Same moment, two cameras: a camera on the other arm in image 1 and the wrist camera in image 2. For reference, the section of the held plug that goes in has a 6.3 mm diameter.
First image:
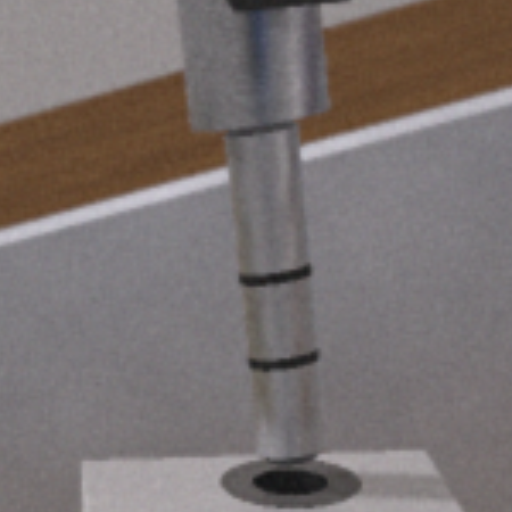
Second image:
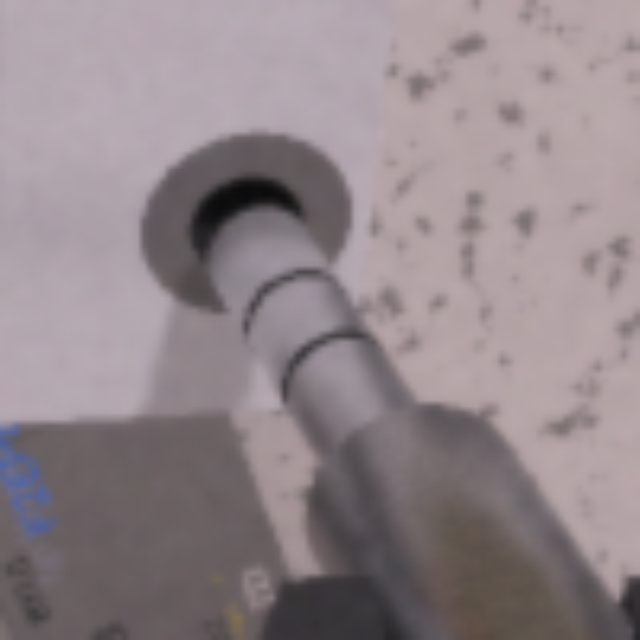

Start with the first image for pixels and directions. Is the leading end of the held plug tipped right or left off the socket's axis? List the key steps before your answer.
Leading end at (293, 458)
30 mm back along its center line: (259, 119)
If it were straight, that would be at (311, 118)
The difference has a component of 51.7 px left
At about 11.93 px/mm, that's 51.7 / 11.93 = 4.3 mm
Its back end leans asin(4.3 / 30) = 8° that way, so its leading end points right
Answer: right
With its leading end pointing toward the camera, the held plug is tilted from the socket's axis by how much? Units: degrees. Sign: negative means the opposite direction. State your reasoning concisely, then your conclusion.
If it were straight, the held plug would be seen about 70° from end-on
It's seen about 74° from end-on
Its back end leans 74 - 70 = 4° away from the camera, so its leading end points toward the camera
Answer: +4
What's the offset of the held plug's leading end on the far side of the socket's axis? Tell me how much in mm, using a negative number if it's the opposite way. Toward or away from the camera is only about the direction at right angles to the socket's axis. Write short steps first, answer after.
The first image: leading end at (293, 458), socket at (290, 482)
The second image: leading end at (254, 249), socket at (246, 225)
Let g be the gap along the axis, d the offset away from the first image's camera, and s the offset to the right in the first image
s ≈ 0.2 mm
In the first image it looks 2.2 mm out along the axis: 0.93 g + 0.36 d = 2.2
In the second image it looks 0.0 mm across the axis (right is positive): 0.89 d - 0.46 s = 0.0
Solving: g = 2.3 mm, d = 0.1 mm
Answer: +0.1
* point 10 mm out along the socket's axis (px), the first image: (295, 377)
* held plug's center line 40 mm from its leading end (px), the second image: (474, 603)
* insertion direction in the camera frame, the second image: [-0.12, -0.68, 0.73]
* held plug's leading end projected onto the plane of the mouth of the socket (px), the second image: (247, 228)
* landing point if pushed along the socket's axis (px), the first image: (292, 482)
